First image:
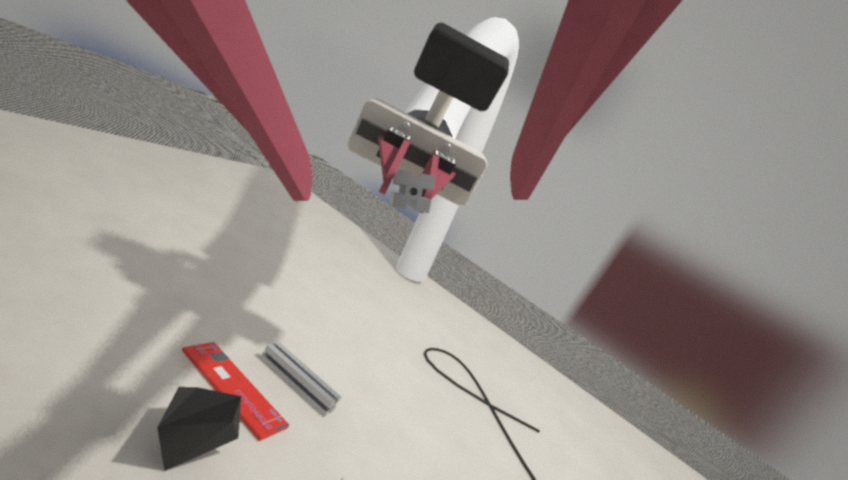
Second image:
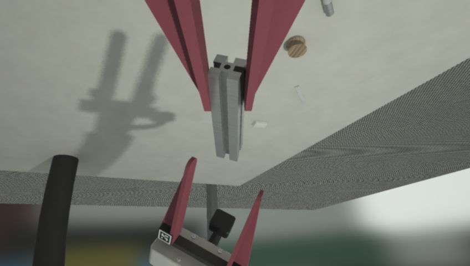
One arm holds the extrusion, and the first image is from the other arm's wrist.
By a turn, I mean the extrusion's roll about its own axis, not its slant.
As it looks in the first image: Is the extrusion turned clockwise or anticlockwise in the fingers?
Anticlockwise

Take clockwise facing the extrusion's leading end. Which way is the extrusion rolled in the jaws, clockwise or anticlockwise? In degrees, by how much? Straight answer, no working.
Anticlockwise, 17°

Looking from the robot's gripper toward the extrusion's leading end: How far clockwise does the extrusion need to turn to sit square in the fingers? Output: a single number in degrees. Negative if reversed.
-17

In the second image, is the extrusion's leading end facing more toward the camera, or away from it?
Away
